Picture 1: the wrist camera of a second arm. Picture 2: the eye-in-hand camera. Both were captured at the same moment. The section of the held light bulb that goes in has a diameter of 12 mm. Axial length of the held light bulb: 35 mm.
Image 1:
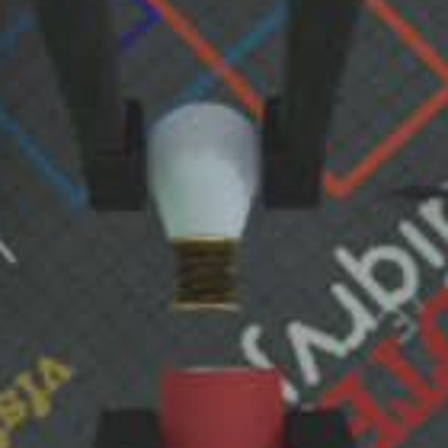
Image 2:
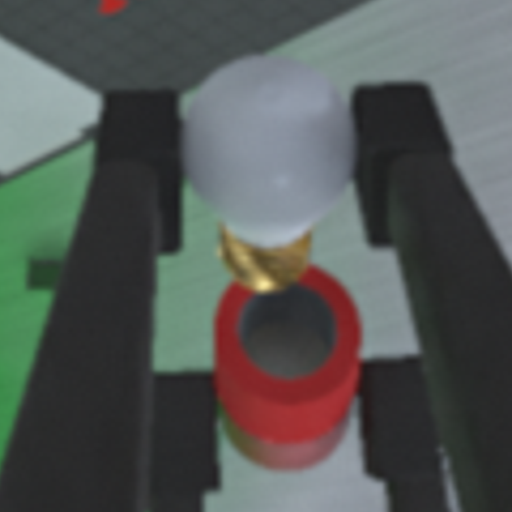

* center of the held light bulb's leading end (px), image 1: [204, 310]
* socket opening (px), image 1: [221, 369]
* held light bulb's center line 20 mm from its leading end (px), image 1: [204, 191]
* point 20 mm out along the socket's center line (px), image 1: [220, 243]
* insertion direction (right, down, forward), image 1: [0.00, 0.99, -0.13]
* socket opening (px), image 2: [287, 328]
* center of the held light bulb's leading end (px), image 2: [265, 249]
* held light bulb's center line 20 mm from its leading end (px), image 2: [267, 166]
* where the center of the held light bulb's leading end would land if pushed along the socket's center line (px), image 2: [264, 284]
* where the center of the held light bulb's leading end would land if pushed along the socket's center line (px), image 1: [205, 367]
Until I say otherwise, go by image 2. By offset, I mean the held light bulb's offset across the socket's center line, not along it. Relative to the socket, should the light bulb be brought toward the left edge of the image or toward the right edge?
It should be brought toward the right edge.
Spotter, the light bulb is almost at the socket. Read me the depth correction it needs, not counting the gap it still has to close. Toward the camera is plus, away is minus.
+6.0 mm
